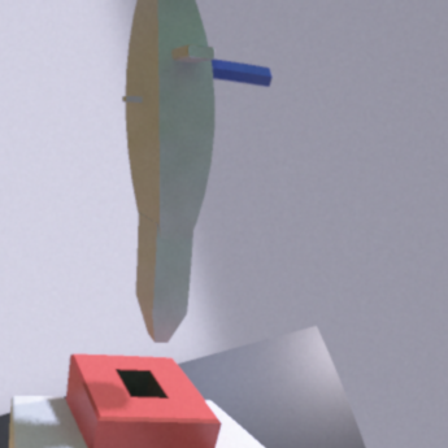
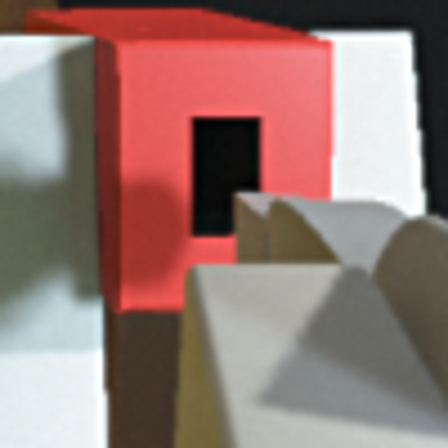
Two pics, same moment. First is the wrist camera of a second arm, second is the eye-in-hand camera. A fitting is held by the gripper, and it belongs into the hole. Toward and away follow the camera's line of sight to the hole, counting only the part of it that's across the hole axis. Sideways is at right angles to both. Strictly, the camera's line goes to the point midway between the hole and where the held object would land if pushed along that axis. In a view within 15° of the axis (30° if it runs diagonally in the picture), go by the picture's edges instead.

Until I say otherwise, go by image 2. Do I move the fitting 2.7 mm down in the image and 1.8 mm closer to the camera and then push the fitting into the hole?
Not yet. That move goes the wrong way. Swing the fitting's tail end 3° up in the image and 3° farther from the camera, pivoting on its tip. Shift the fitting 2.7 mm up in the image and 1.8 mm closer to the camera. Then slide it straight in.
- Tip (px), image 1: (157, 337)
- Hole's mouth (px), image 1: (141, 383)
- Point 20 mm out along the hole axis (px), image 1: (161, 236)
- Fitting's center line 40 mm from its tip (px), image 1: (163, 4)
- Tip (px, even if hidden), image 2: (254, 238)
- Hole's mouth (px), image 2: (226, 176)
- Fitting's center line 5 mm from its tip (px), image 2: (267, 252)
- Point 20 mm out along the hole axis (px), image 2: (302, 220)
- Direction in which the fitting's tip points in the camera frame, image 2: [0.00, -0.33, 0.94]
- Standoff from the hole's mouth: 7.8 mm
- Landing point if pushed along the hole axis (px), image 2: (226, 220)
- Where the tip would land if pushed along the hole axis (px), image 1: (148, 394)
